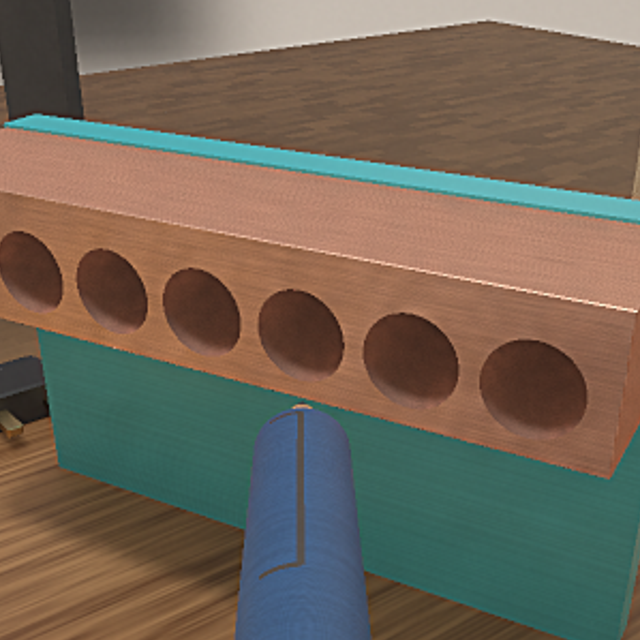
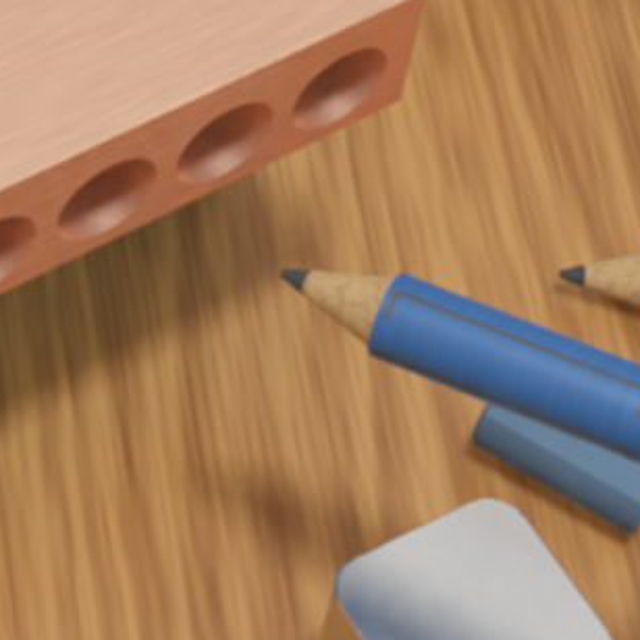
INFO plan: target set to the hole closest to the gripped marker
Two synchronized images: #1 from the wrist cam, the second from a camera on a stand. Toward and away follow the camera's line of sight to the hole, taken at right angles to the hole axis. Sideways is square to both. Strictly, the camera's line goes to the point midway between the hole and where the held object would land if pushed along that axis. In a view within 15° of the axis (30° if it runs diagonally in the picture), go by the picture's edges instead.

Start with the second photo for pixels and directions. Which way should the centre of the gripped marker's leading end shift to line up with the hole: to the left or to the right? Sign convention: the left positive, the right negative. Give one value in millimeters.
-7
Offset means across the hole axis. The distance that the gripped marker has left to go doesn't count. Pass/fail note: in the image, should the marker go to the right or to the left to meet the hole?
To the right
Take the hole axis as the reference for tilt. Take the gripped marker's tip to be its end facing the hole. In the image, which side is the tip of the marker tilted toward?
Left
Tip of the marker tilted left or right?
Left
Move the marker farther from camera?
Yes
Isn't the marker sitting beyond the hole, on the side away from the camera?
No
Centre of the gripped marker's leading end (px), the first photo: (301, 405)
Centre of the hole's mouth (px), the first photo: (409, 362)
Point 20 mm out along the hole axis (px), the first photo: (370, 399)
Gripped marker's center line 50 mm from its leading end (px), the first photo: (302, 526)
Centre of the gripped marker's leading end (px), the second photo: (281, 272)
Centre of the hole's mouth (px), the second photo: (224, 143)
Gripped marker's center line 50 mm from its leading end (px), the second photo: (518, 366)
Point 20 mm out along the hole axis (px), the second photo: (279, 213)
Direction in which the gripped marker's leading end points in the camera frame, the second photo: [-0.87, -0.33, 0.38]
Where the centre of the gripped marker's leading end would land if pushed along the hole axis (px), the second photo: (189, 152)
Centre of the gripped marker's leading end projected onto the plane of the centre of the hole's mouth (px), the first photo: (374, 342)
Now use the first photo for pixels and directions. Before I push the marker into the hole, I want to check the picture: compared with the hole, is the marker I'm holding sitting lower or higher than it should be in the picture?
higher
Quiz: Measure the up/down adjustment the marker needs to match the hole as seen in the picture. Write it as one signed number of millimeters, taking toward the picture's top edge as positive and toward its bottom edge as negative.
-9 mm
